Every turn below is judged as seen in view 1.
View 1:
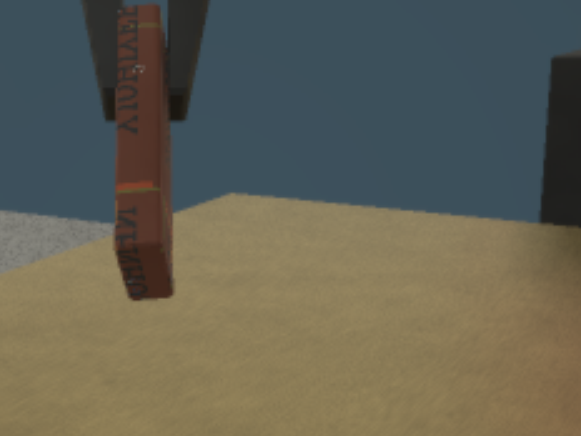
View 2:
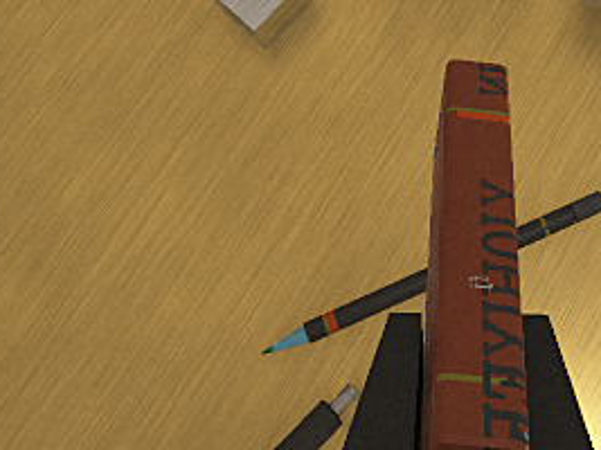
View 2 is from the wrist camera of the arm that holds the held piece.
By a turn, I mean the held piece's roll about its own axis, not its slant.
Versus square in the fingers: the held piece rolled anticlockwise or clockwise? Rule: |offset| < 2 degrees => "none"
anticlockwise
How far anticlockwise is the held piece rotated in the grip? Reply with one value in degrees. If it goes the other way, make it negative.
7
